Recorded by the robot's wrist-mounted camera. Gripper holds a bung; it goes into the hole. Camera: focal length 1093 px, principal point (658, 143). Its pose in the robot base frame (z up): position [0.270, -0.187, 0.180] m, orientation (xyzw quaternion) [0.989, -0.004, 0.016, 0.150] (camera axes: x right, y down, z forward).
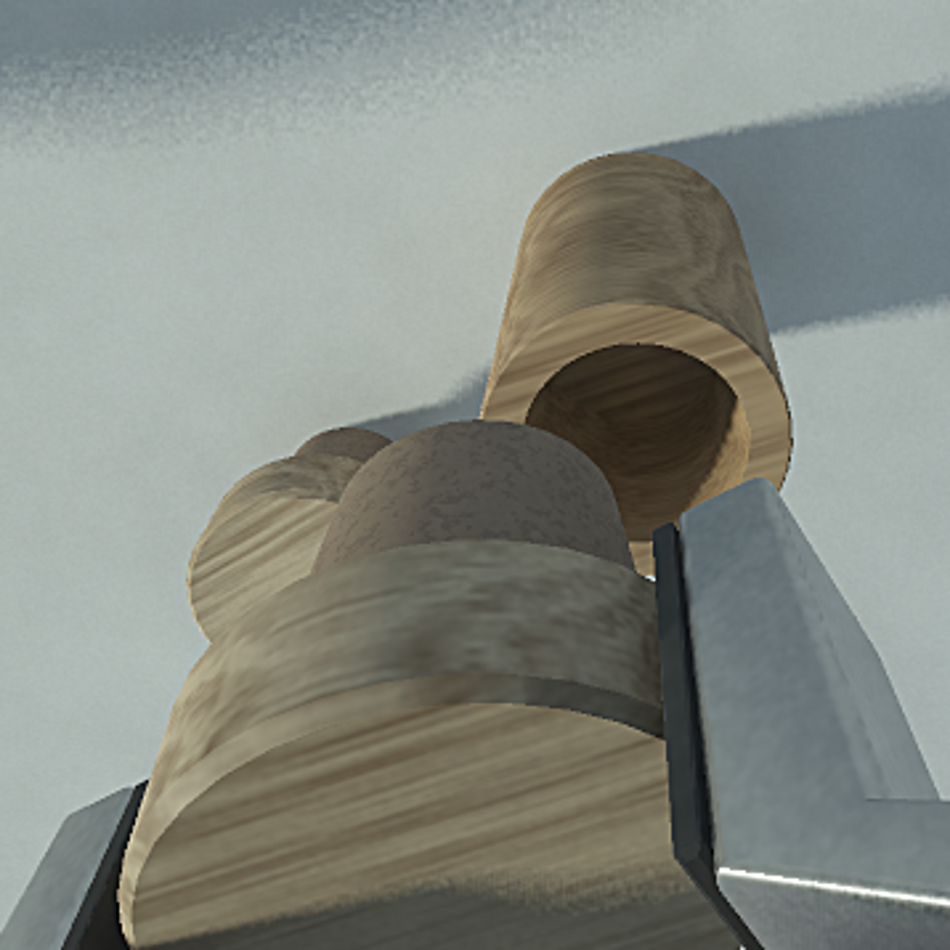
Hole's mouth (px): (636, 446)
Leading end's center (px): (478, 531)
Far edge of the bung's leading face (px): (474, 632)
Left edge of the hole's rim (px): (521, 439)
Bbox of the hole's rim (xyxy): [521, 343, 749, 542]
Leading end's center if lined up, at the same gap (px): (641, 695)
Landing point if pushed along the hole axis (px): (520, 319)

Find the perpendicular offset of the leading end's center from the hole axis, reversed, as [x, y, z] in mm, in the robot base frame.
[13.8, -17.8, 0.0]

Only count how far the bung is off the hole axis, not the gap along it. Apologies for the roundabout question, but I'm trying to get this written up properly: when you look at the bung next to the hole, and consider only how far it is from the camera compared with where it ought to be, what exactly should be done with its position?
Move it farther from the camera

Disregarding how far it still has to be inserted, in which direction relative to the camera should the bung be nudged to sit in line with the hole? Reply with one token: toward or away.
away

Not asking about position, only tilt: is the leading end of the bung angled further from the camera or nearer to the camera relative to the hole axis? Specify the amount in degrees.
Nearer, 8°

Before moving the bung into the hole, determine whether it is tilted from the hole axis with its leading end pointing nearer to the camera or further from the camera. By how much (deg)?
Nearer, 8°

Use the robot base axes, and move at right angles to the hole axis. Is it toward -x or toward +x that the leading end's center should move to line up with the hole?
+x

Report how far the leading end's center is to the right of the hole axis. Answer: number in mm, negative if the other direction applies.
-15.3

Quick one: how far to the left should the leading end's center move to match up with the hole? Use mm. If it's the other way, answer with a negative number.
-15.3

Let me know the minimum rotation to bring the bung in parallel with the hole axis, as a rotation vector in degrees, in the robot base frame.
[-8, -5, 0]

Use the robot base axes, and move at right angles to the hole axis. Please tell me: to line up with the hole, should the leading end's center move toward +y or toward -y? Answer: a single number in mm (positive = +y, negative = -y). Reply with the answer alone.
-17.8

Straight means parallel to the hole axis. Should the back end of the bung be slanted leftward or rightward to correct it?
It should be slanted leftward.

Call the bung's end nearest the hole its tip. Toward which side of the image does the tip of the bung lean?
Left
